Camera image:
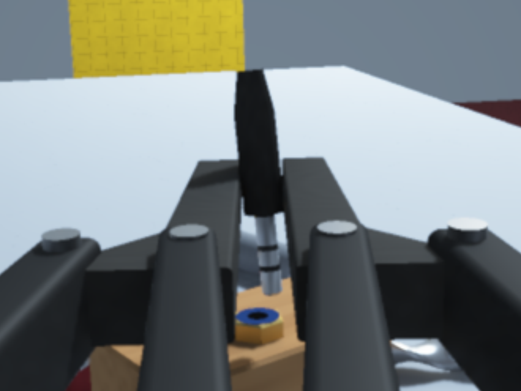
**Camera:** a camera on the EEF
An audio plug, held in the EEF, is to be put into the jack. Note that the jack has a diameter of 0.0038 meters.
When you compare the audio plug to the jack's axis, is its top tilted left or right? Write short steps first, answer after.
Leading end at (272, 294)
30 mm back along its center line: (254, 118)
If it were straight, that would be at (268, 119)
The difference has a component of 13.3 px left
At about 6.07 px/mm, that's 13.3 / 6.07 = 2.2 mm
Its top leans asin(2.2 / 30) = 4° that way, so its leading end points right
Final answer: Left
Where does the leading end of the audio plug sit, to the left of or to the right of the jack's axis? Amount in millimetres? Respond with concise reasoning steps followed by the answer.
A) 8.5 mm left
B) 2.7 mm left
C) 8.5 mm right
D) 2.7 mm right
Leading end at (272, 294), jack at (257, 315)
Gap along the axis ≈ 5.7 mm
Pushed straight in, it lands at (273, 325)
Its miss has a component of 15.3 px right
Scale that way ≈ 5.76 px/mm
Offset = 15.3 / 5.76 = 2.7 mm
Final answer: D
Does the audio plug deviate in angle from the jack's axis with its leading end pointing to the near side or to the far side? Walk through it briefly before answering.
If it were straight, the audio plug would be seen about 69° from end-on
It's seen about 76° from end-on
Its top leans 76 - 69 = 7° to the far side, so its leading end points to the near side
Final answer: Near side
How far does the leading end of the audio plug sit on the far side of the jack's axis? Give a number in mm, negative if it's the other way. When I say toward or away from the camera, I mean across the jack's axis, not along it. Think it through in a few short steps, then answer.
Leading end at (272, 294), jack at (257, 315)
Gap along the axis ≈ 5.7 mm
Pushed straight in, it lands at (273, 325)
Its miss has a component of 10.3 px to the near side
Scale that way ≈ 2.23 px/mm
Offset = 10.3 / 2.23 = 4.6 mm
Final answer: -4.6
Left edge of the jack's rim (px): (247, 316)
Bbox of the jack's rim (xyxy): [247, 311, 268, 320]
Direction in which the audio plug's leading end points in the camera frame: [0.10, 0.99, 0.08]
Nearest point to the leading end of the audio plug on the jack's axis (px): (256, 285)
